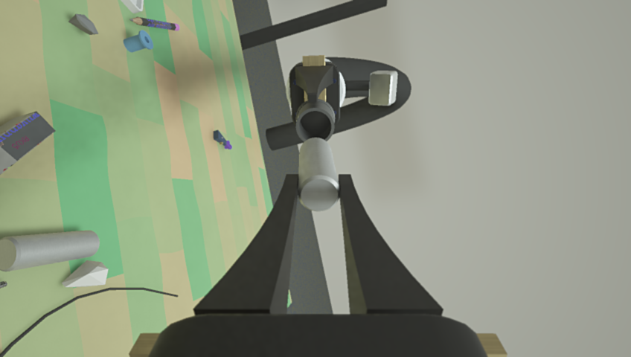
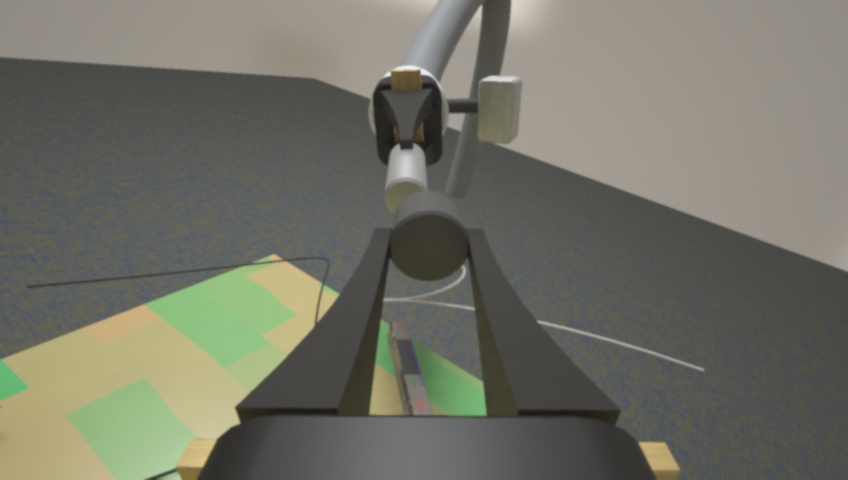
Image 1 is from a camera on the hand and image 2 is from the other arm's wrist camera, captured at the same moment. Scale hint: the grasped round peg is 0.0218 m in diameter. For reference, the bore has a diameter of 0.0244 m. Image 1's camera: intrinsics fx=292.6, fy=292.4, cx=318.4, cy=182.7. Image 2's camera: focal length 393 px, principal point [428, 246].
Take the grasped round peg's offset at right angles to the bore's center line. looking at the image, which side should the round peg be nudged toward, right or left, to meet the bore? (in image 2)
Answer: right
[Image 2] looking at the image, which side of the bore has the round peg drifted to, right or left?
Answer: left
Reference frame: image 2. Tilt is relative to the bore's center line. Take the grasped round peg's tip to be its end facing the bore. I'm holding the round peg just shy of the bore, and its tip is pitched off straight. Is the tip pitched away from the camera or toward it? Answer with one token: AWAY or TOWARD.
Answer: AWAY
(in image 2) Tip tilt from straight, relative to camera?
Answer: 3° away from the camera.
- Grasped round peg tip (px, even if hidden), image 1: [315, 152]
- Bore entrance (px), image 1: [315, 127]
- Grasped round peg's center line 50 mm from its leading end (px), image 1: [318, 188]
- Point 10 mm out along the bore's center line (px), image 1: [315, 131]
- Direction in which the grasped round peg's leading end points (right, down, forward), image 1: [-0.05, -0.48, 0.88]
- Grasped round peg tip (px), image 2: [406, 198]
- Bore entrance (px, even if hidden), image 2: [427, 221]
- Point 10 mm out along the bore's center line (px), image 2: [426, 212]
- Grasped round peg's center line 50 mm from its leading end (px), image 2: [407, 163]
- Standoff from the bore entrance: 25.9 mm
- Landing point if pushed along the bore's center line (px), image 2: [405, 221]
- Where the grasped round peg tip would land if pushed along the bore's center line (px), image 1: [315, 138]
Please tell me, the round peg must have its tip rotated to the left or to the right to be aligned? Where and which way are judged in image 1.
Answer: To the right.
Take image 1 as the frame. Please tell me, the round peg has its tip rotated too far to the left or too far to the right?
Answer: Too far to the left.
